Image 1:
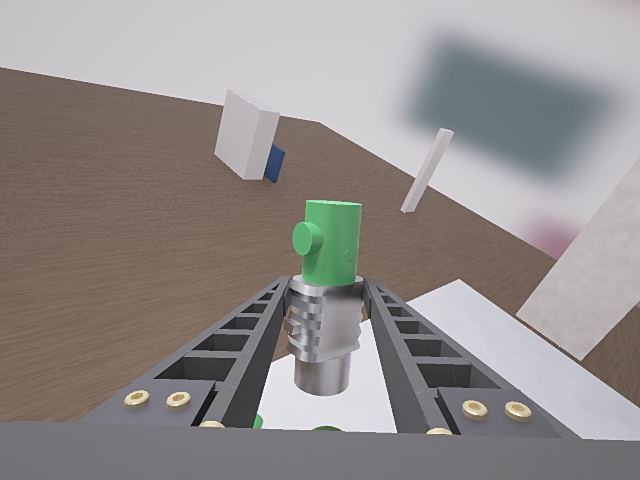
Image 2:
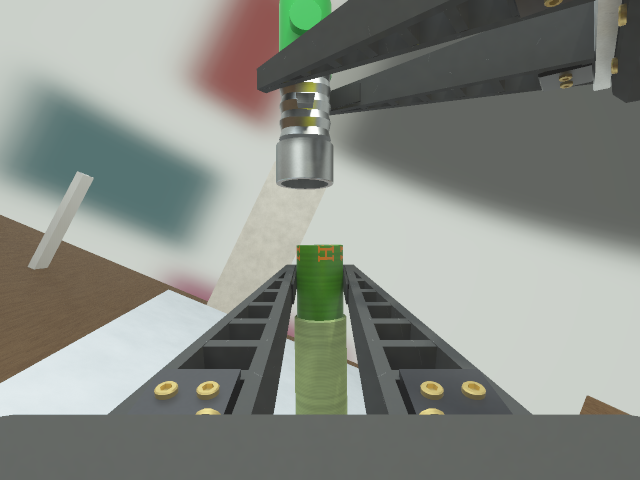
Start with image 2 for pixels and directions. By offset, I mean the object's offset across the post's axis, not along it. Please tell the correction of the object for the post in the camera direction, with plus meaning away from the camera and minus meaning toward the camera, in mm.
-1.0 mm
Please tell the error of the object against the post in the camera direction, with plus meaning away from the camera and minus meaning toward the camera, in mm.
+1.0 mm
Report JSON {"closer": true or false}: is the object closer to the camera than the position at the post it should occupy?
{"closer": false}
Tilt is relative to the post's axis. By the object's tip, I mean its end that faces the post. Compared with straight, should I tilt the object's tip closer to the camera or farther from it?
Farther from the camera.
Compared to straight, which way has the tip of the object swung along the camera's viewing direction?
Toward the camera
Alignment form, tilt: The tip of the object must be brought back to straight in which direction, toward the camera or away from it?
The tip must be brought back 3° away from the camera.
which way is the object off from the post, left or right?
left
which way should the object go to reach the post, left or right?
right
